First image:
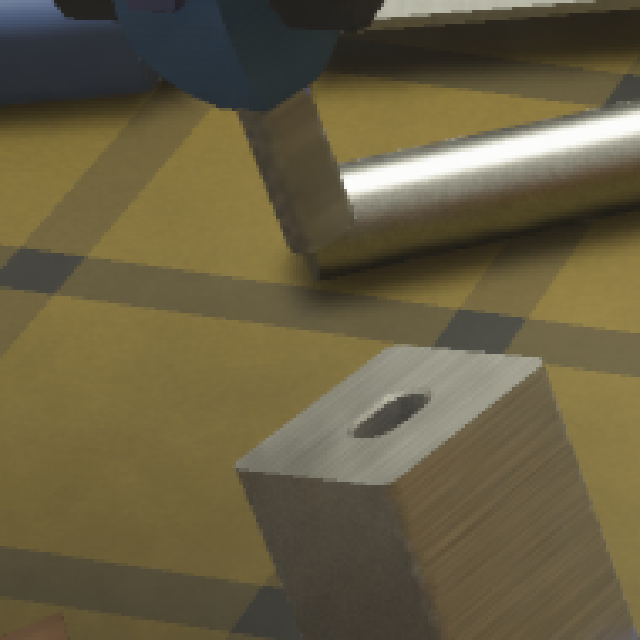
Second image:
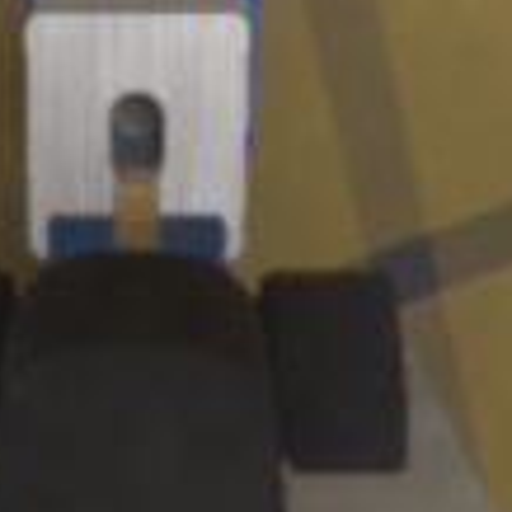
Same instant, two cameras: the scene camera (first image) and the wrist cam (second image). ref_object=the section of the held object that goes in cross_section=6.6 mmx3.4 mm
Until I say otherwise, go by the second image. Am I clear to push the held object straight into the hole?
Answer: Yes. It's lined up and straight, so slide it straight in.
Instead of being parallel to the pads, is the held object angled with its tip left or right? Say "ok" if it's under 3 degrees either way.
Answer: ok
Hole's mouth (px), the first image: (389, 413)
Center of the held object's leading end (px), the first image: (323, 235)
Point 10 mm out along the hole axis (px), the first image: (348, 303)
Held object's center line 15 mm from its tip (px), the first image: (258, 60)
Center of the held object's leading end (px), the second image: (136, 208)
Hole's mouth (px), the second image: (136, 139)
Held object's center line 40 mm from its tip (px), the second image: (135, 461)
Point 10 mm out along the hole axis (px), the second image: (136, 181)
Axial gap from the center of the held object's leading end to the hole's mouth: 16.0 mm
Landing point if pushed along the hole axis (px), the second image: (136, 139)
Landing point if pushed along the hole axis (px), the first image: (389, 413)
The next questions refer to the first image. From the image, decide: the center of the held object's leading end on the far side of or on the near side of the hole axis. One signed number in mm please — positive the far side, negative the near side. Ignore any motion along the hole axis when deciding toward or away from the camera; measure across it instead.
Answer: 0.0
